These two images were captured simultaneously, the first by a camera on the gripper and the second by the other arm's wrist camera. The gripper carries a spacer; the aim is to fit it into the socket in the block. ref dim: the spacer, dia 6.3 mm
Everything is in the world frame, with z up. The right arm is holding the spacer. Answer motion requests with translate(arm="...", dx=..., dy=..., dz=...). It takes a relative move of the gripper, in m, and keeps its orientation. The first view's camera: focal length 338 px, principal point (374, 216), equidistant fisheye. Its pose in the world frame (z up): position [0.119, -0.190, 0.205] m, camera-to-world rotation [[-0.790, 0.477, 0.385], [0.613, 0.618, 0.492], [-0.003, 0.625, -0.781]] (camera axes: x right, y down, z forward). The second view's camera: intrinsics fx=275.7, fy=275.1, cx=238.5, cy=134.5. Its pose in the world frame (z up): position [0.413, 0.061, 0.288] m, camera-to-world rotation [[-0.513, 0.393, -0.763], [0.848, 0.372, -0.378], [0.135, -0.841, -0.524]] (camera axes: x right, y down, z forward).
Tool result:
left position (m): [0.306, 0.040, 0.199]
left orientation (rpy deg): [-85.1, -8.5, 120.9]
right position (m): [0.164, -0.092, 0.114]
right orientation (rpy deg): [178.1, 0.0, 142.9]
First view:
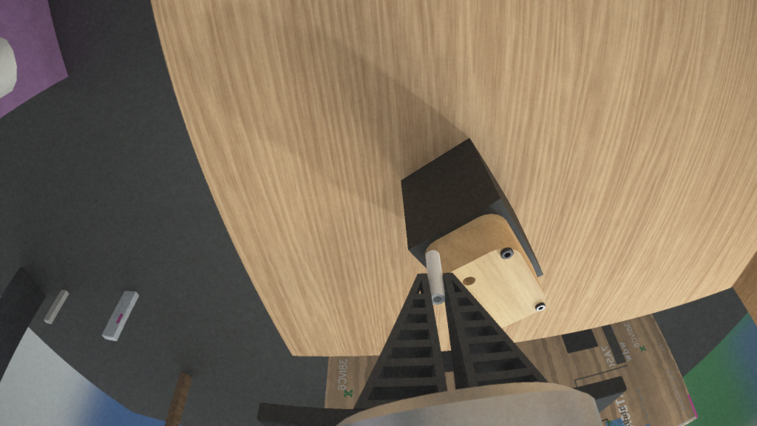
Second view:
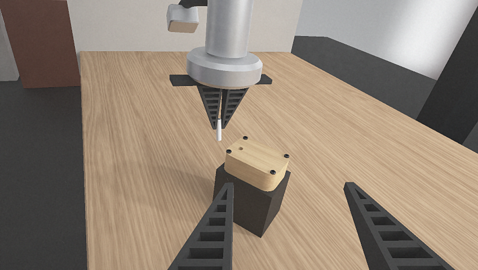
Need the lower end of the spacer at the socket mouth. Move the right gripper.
translate(arm="right", dx=-0.004, dy=0.030, dz=-0.002)
